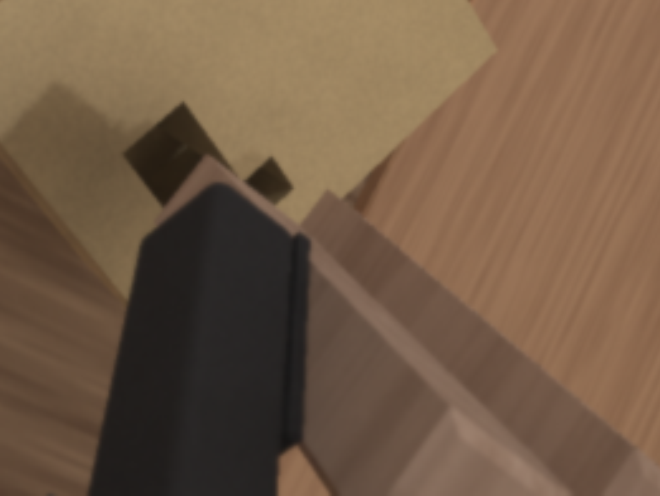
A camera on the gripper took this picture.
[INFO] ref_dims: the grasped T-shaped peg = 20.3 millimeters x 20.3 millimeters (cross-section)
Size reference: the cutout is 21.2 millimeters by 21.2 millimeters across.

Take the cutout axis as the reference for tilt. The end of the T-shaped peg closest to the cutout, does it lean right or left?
It leans right.
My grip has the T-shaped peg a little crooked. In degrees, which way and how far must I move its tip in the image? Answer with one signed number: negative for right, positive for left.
8°
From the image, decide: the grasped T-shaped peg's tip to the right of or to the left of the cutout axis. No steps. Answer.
Left
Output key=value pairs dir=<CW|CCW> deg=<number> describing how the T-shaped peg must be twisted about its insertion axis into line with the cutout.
dir=CW deg=14
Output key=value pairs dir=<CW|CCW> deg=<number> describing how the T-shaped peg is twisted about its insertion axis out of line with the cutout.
dir=CCW deg=14
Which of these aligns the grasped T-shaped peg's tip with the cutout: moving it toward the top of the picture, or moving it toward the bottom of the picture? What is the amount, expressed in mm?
0 mm
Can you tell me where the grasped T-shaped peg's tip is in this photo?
(242, 232)
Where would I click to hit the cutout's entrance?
(196, 185)
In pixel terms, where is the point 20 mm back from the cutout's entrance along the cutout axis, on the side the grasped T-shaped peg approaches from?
(261, 232)
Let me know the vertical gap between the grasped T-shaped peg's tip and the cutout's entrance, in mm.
20 mm
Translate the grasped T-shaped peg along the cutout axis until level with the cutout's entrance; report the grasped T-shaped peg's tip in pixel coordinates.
(177, 185)
